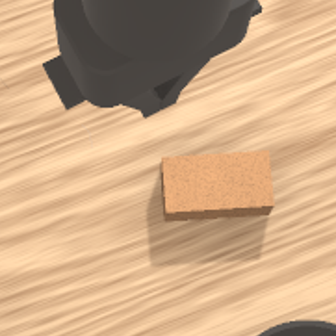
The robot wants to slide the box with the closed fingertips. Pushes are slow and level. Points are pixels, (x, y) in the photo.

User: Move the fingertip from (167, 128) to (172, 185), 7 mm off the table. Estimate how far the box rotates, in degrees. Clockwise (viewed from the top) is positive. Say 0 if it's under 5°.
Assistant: -36
